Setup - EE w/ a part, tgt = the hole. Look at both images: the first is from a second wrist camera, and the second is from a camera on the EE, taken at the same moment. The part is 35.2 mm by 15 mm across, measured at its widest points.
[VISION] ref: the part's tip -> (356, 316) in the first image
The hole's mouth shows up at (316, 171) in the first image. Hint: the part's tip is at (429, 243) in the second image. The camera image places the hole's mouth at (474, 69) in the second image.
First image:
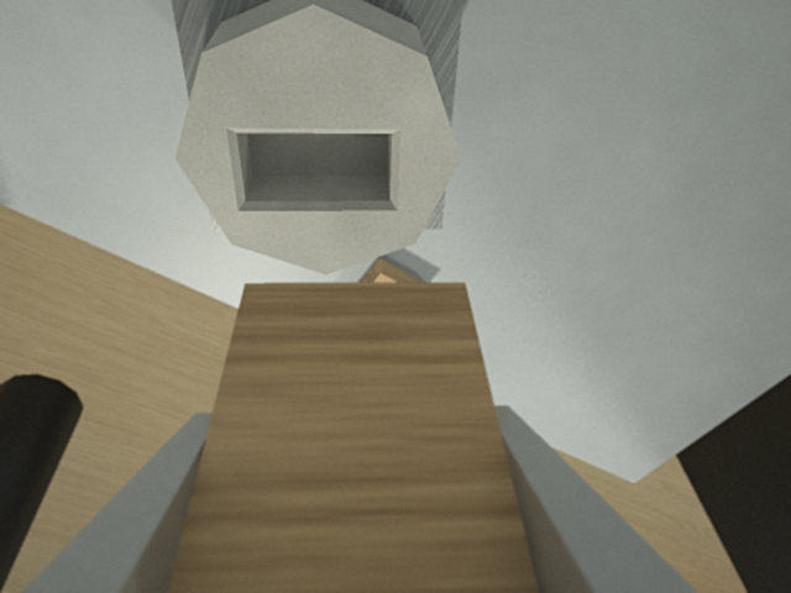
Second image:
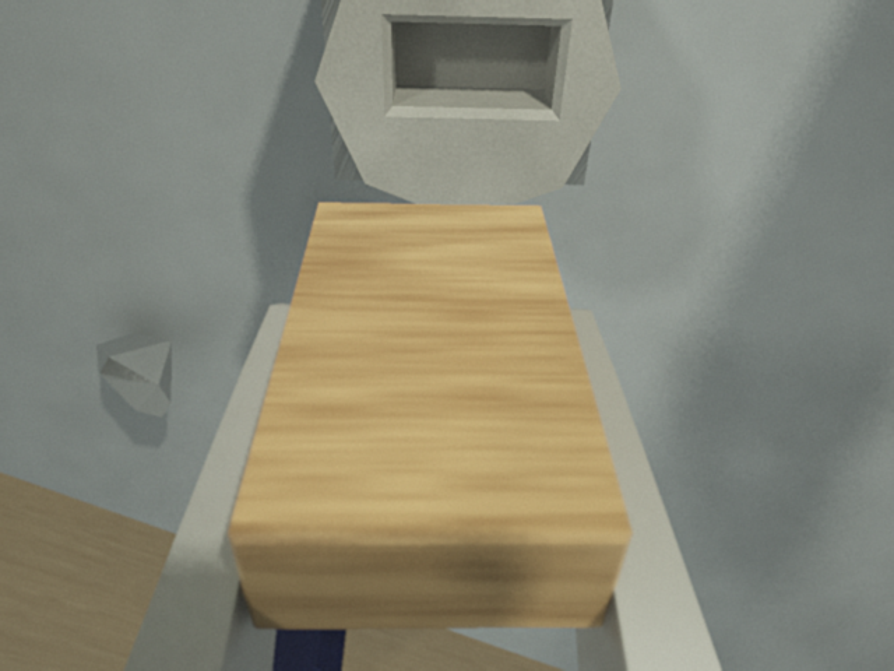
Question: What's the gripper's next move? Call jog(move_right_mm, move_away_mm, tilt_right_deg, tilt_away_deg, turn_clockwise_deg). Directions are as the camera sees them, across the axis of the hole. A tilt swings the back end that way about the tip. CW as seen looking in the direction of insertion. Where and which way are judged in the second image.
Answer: jog(10.5, -6.8, -1, 0, 0)
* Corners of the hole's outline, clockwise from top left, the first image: (235, 135), (392, 136), (390, 204), (244, 204)
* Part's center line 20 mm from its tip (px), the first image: (356, 405)
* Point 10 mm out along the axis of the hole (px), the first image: (314, 189)
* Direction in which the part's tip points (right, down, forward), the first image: [-0.05, -0.61, 0.79]
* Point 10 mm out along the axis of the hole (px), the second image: (476, 83)
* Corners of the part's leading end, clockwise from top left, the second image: (323, 204), (535, 207), (527, 279), (330, 277)
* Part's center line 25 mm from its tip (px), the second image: (430, 335)
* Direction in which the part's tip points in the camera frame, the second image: [-0.02, -0.61, 0.79]
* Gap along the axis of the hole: 70 mm
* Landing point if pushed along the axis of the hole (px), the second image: (433, 101)
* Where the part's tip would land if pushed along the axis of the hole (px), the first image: (353, 144)
